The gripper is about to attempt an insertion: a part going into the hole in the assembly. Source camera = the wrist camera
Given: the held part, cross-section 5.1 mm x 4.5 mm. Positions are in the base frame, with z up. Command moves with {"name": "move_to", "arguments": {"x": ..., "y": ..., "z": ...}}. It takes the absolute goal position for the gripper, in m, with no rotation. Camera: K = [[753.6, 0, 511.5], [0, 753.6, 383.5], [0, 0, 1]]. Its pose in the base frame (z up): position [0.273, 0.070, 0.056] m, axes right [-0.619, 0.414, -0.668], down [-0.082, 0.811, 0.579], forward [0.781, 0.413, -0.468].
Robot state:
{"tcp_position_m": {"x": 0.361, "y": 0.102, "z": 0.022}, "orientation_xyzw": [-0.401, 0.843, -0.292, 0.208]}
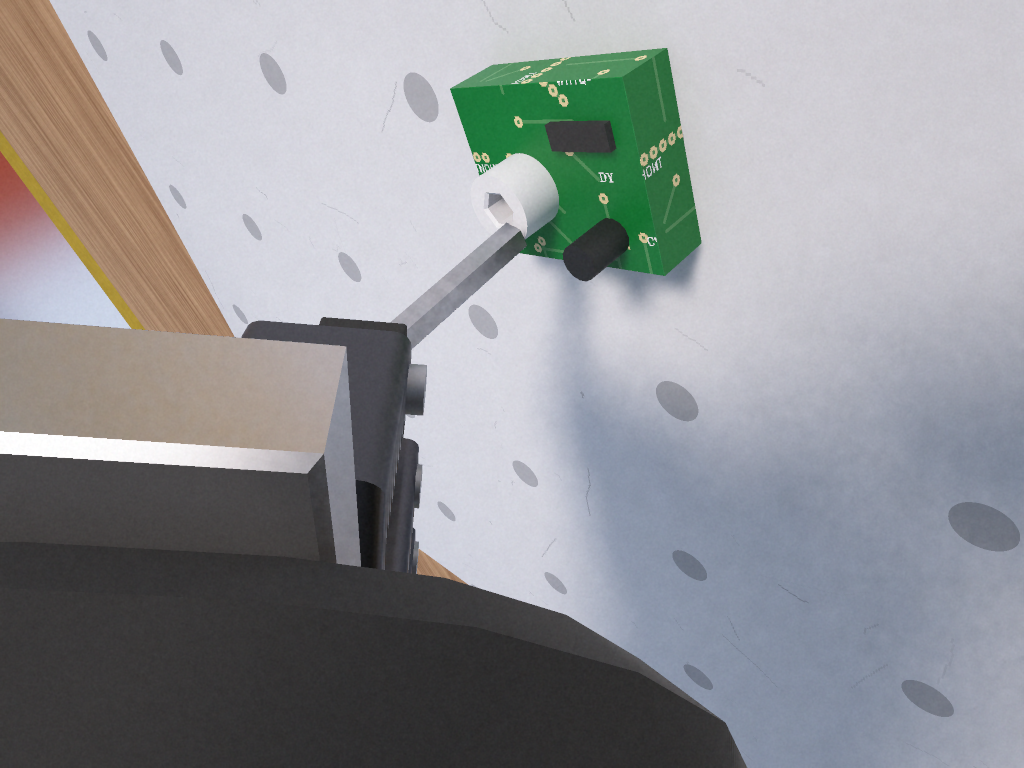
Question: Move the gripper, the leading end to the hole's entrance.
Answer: {"name": "move_to", "arguments": {"x": 0.362, "y": 0.098, "z": 0.022}}
